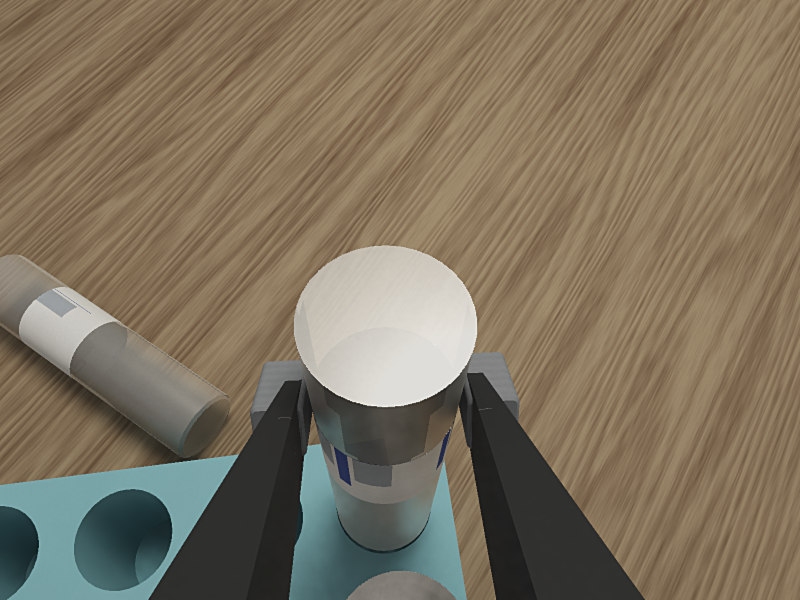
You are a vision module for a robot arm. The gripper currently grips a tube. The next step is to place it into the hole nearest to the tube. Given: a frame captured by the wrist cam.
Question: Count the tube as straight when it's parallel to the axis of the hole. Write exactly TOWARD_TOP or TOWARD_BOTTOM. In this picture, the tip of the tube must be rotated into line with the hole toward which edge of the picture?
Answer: TOWARD_TOP

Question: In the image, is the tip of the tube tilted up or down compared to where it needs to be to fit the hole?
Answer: down

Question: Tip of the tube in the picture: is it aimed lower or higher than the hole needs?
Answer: lower
